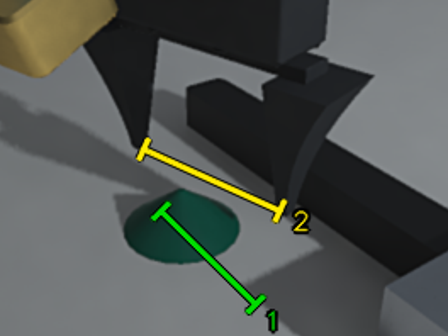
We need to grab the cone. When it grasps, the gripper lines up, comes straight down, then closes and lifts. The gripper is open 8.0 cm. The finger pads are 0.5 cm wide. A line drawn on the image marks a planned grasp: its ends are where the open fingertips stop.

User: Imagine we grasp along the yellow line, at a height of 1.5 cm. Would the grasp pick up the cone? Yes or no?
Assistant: No
